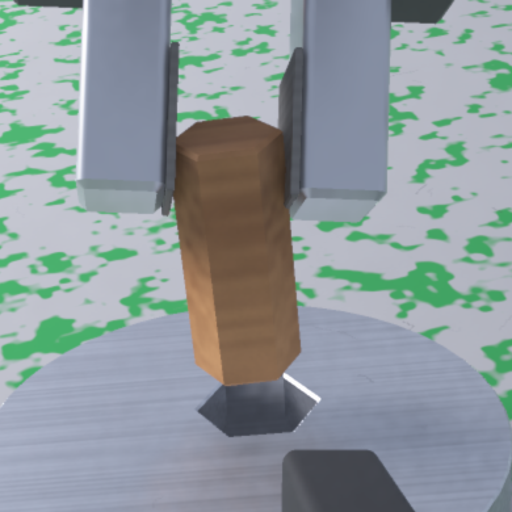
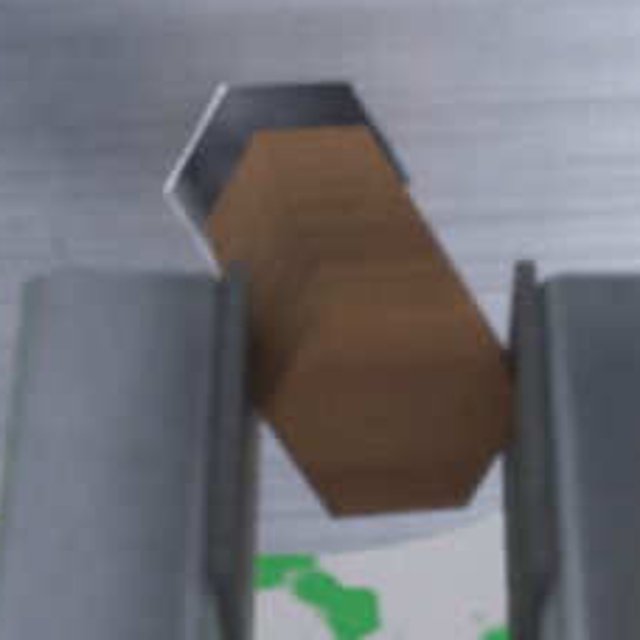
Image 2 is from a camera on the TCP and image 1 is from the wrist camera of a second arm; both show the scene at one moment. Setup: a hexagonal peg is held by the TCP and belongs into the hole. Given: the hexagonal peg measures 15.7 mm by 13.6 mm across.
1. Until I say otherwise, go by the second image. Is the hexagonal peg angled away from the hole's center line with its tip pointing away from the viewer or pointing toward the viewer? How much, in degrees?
toward, 1°

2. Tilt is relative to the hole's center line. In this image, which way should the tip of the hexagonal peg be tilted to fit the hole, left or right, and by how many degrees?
Right, 2 degrees

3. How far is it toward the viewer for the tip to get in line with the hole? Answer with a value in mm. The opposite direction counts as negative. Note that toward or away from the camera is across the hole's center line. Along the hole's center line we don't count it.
0.3

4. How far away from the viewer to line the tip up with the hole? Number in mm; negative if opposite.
-0.3
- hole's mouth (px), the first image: (257, 404)
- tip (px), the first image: (248, 361)
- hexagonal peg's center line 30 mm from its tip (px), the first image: (228, 173)
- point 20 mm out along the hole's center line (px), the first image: (249, 286)
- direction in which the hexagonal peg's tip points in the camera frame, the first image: [0.13, 0.85, 0.52]
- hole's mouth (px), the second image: (289, 186)
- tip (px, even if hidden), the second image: (311, 216)
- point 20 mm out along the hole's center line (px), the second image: (318, 273)
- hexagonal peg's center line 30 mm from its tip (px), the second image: (384, 373)
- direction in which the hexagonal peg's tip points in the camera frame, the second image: [-0.17, -0.38, 0.91]
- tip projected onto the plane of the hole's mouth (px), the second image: (301, 186)
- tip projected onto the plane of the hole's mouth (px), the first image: (251, 404)
